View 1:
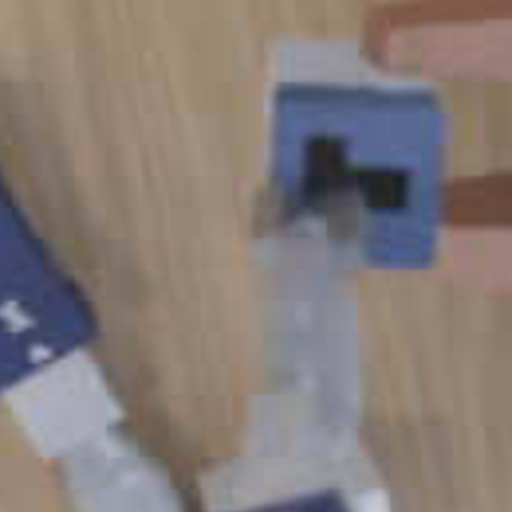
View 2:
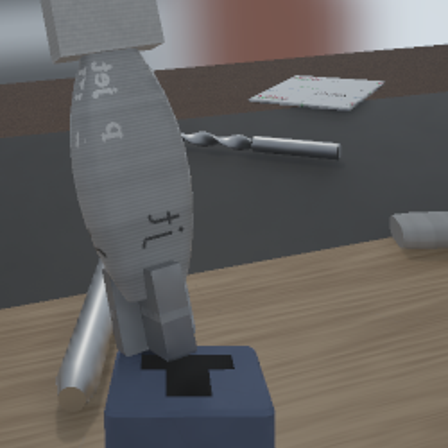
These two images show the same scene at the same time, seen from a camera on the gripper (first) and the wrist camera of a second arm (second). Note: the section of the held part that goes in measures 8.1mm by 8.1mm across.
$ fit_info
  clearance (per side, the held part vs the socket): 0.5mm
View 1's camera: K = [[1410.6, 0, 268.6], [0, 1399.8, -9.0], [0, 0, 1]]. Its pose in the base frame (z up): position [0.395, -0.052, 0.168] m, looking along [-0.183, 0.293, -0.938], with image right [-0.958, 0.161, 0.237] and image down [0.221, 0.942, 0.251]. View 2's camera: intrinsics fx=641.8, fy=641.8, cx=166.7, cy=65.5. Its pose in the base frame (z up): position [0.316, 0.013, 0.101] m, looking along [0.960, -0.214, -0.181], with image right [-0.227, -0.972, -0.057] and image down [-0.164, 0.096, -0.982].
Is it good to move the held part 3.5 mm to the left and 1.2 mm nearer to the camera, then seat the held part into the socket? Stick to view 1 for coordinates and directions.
No. That move goes the wrong way. Swing the held part's back end 6° to the right and 10° nearer to the camera, pivoting on its tip. Turn it 24° clockwise, as seen from its back end. Move the held part 3.5 mm to the right and 1.2 mm nearer to the camera. Then guide it straight in.
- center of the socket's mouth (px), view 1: (355, 188)
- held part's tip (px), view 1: (317, 213)
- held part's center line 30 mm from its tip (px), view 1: (307, 455)
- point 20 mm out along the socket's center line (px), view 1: (376, 282)
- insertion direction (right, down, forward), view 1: [-0.02, -0.20, 0.98]
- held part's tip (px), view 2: (167, 348)
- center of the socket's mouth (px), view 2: (187, 374)
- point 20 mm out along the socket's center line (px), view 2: (185, 164)
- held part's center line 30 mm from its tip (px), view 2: (110, 58)
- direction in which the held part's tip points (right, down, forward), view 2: [0.20, 0.97, -0.10]
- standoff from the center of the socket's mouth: 1.2 mm
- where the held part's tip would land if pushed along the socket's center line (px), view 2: (167, 360)
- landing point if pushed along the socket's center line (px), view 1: (317, 208)
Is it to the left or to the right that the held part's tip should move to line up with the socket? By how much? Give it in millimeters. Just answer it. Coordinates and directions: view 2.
right, 2.0 mm
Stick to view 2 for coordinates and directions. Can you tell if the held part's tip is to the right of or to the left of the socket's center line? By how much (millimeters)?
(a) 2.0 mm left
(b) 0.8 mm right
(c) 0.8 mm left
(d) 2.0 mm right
a
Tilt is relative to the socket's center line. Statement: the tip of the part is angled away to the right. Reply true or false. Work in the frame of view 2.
true
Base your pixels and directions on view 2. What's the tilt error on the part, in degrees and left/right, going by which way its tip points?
11° right
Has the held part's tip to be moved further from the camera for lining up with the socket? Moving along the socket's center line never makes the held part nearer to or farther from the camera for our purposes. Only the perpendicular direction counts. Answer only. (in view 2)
no
